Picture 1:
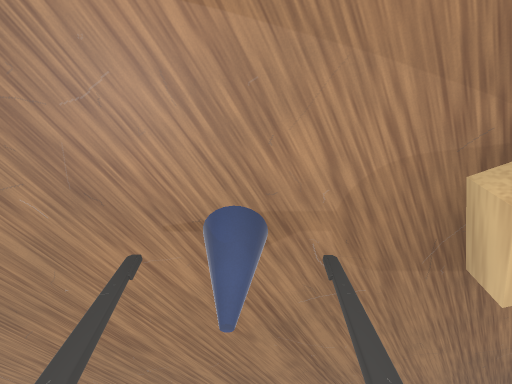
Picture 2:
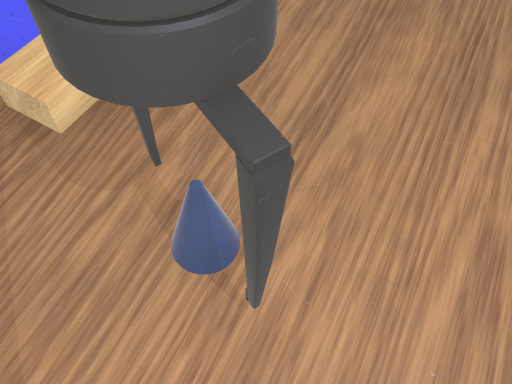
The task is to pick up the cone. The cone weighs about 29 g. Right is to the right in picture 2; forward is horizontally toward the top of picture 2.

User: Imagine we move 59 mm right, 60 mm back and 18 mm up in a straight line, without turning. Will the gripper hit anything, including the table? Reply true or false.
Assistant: true
